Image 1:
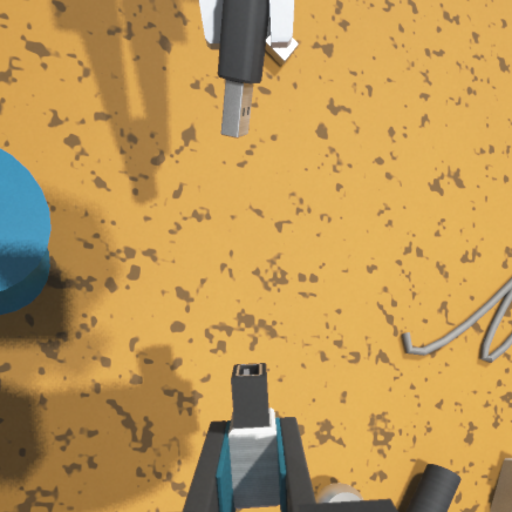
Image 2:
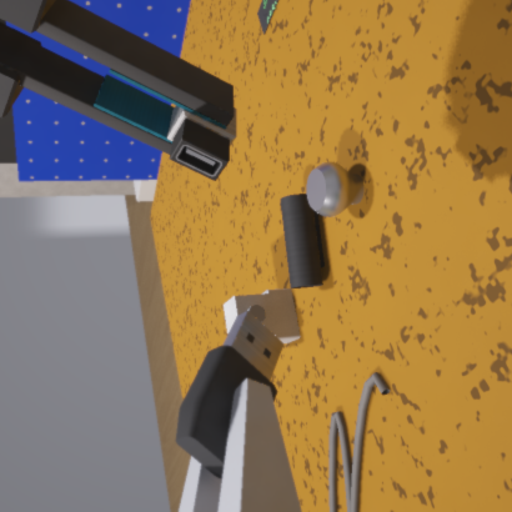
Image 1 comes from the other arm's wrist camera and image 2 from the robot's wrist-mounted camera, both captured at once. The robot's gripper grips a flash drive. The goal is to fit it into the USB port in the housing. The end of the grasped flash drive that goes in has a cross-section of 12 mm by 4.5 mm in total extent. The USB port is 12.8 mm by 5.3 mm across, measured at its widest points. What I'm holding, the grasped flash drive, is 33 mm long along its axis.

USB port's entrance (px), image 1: [249, 369]
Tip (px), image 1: [234, 134]
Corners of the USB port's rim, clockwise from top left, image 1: [240, 365], [259, 364], [259, 374], [238, 375]
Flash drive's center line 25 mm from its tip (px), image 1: [246, 15]
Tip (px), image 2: [260, 329]
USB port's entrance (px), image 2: [199, 160]
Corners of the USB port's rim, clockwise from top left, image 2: [184, 145], [221, 163], [213, 175], [176, 158]
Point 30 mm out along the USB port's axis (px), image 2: [192, 222]
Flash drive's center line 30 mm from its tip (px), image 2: [211, 444]
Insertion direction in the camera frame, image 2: [0.06, -0.61, 0.79]
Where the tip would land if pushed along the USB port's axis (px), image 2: [254, 186]
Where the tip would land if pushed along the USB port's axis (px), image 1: [249, 355]

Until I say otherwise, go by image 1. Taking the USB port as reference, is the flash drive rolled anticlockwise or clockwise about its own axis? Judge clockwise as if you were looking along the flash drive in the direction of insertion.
Clockwise

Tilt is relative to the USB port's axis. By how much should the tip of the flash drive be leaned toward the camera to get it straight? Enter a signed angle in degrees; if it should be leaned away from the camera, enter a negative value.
17°

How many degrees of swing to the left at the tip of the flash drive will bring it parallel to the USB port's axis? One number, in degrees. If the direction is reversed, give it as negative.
-10

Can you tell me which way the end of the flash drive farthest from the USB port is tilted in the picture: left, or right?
Right

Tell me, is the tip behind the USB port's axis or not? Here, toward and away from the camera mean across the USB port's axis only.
Yes

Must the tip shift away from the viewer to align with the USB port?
No

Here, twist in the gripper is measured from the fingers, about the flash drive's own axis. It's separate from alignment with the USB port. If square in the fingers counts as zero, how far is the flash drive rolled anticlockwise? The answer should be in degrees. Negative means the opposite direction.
-13
